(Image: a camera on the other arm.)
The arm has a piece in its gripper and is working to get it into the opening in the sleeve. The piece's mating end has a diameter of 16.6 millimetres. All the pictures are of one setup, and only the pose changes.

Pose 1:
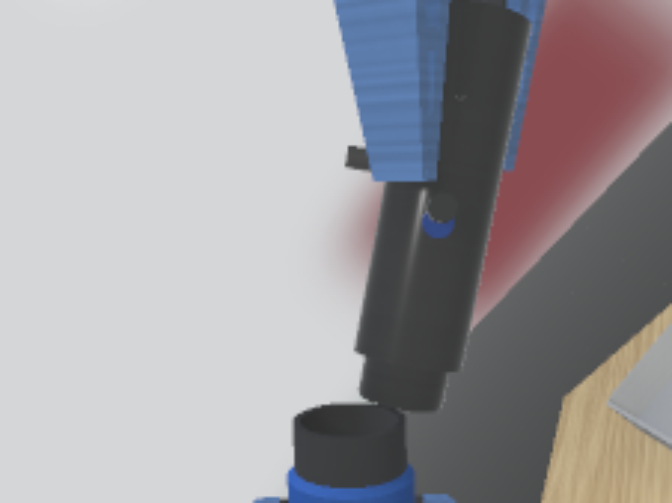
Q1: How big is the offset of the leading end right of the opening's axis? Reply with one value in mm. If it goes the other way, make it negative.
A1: 9.8
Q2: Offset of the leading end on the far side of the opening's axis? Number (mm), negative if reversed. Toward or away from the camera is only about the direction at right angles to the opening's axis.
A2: 4.6
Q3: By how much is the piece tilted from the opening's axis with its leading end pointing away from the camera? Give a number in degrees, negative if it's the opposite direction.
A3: -6.5
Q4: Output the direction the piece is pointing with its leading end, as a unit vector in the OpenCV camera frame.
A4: [-0.17, 0.97, 0.15]

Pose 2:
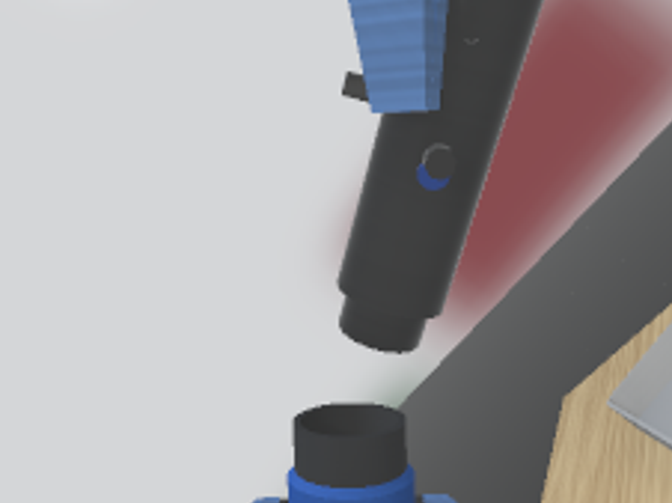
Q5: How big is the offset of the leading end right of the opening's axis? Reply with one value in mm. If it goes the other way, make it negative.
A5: 6.0
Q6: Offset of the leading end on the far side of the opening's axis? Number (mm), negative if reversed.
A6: 9.0
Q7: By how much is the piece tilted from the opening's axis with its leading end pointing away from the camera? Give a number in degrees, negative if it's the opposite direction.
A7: 9.4
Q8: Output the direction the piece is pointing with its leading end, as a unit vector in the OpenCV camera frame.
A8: [-0.24, 0.88, 0.40]
